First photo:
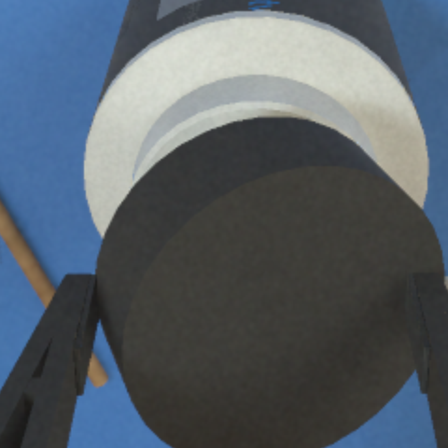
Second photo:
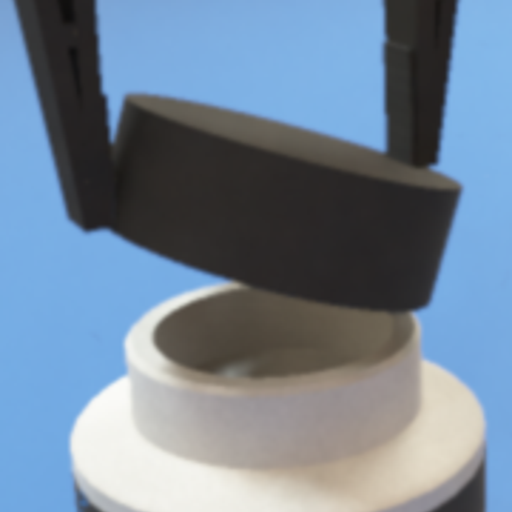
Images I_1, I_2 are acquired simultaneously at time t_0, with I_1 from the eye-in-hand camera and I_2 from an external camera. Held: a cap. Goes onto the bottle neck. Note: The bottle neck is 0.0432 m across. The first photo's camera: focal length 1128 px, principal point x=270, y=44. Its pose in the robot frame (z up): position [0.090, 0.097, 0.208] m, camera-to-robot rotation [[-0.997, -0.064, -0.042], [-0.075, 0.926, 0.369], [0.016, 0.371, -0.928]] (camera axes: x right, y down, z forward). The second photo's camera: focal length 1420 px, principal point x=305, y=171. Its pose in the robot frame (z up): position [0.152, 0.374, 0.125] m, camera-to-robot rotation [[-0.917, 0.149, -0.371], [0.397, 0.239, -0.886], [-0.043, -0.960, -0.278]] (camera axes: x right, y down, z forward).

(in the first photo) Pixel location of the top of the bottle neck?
x=256, y=221

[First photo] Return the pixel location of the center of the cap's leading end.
x=250, y=261

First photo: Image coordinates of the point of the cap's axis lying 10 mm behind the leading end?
x=273, y=295

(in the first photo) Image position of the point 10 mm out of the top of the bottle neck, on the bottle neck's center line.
x=257, y=254

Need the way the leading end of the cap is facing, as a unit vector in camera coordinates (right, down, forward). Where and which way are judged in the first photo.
[-0.36, -0.34, 0.87]

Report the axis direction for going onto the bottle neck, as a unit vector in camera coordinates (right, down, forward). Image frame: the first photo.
[-0.02, -0.37, 0.93]

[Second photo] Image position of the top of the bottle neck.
x=273, y=327

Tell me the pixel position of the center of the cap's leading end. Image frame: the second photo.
x=263, y=256

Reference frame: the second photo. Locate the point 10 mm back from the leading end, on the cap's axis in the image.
x=281, y=189

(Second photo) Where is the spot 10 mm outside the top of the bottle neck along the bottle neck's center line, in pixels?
x=269, y=262

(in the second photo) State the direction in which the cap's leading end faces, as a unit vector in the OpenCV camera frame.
[-0.26, 0.96, 0.11]

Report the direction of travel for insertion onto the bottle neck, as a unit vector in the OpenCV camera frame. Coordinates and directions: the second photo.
[0.04, 0.96, 0.28]

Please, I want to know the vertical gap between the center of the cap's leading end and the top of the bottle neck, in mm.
11.3

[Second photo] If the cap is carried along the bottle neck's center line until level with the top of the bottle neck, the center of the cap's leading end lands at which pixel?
x=267, y=329

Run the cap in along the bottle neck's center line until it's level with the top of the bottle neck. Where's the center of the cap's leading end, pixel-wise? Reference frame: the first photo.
x=250, y=223

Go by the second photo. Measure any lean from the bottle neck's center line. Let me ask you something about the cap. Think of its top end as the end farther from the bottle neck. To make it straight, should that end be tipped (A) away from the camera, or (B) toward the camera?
B

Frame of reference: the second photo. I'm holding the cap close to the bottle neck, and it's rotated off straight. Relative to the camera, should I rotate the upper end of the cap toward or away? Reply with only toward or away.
toward

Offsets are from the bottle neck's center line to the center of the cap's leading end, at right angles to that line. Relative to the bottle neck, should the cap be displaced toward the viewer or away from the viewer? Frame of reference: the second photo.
Away from the viewer

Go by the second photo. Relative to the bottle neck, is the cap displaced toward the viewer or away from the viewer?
Toward the viewer

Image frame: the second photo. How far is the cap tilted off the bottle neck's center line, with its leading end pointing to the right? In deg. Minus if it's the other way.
-18

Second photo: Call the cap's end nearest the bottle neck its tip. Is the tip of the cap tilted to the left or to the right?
The tip is tilted to the left.
